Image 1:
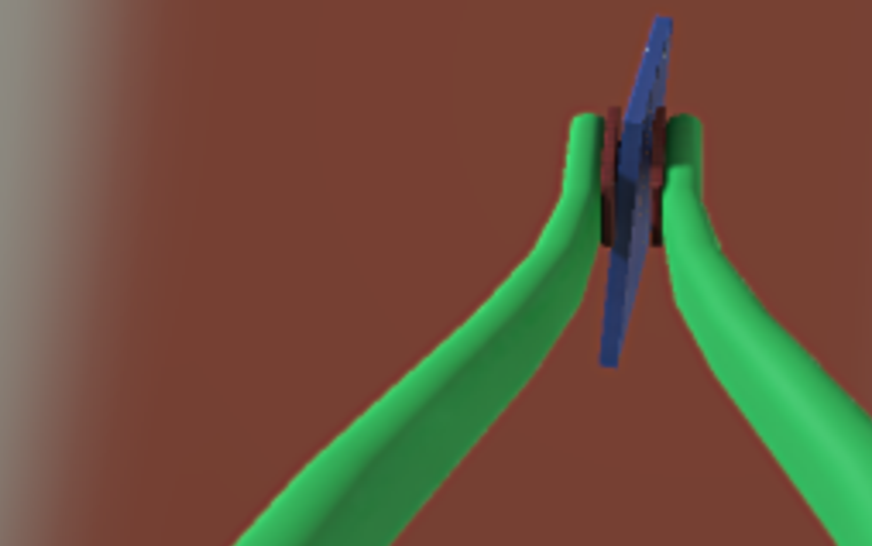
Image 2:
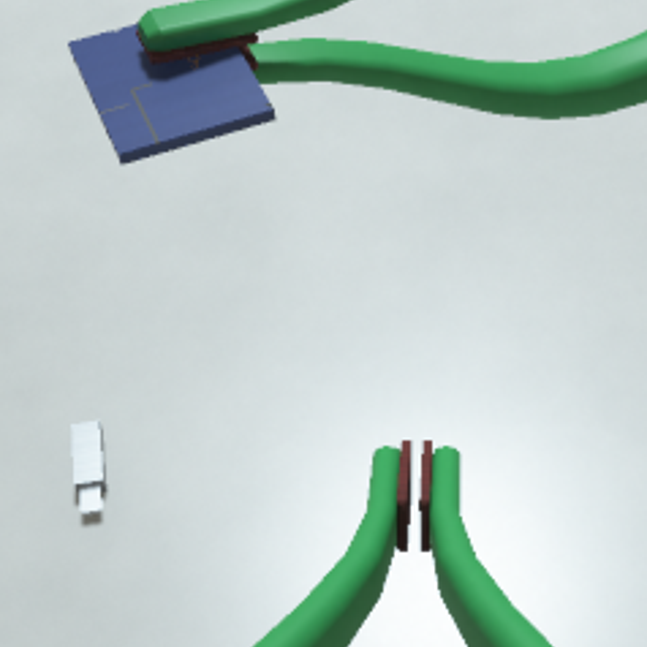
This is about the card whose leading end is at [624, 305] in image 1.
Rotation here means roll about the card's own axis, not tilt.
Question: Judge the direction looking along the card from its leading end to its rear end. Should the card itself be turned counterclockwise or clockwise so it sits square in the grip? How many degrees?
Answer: Clockwise, 7°
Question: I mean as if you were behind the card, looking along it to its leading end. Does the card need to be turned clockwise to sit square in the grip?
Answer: No
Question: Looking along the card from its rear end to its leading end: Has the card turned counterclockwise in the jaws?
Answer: No
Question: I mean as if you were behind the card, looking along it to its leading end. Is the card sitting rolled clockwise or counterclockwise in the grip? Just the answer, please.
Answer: Clockwise
